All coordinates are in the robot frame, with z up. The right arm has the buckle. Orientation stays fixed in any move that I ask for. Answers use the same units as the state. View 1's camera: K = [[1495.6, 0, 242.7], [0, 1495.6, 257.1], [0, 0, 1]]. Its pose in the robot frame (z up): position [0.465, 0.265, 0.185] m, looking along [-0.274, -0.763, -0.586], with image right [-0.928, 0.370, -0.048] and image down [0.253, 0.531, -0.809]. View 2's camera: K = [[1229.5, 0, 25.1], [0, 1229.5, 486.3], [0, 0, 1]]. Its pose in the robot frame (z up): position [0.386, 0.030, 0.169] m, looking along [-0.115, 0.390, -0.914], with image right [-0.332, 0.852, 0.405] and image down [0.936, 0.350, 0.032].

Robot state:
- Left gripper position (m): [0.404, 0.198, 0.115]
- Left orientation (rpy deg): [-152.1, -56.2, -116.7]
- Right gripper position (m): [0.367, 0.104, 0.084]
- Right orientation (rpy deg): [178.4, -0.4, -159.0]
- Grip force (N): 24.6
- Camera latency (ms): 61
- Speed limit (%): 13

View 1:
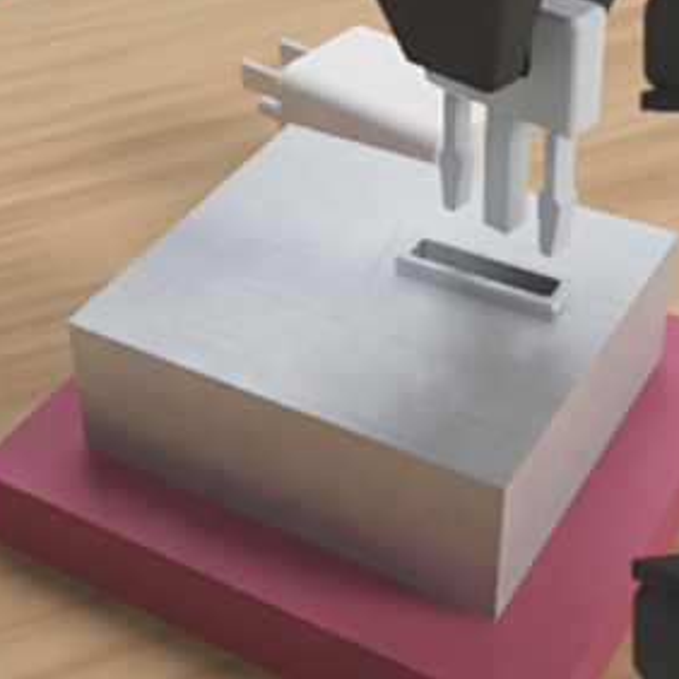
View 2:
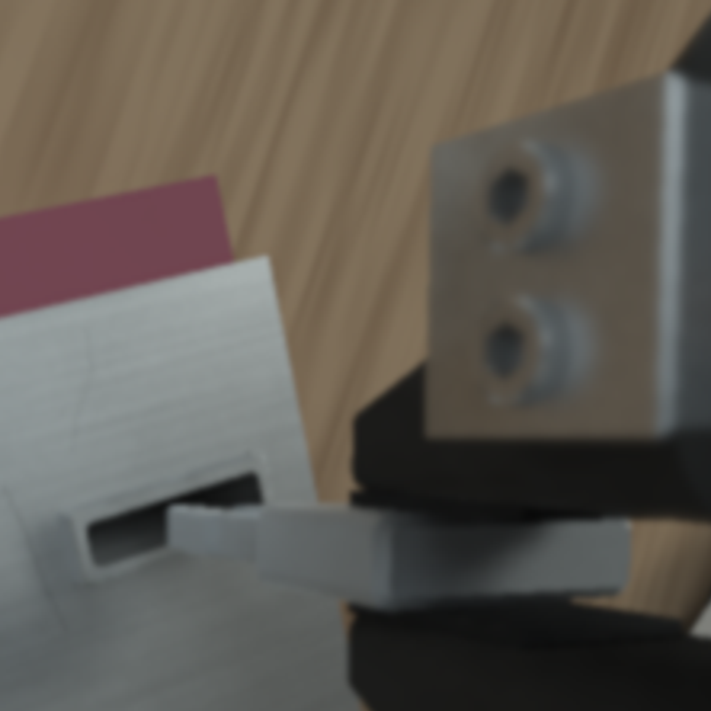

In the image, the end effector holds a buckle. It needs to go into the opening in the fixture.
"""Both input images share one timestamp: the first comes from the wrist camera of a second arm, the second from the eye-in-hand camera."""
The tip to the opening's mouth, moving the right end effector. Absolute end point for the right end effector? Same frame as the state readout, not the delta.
[0.368, 0.101, 0.074]
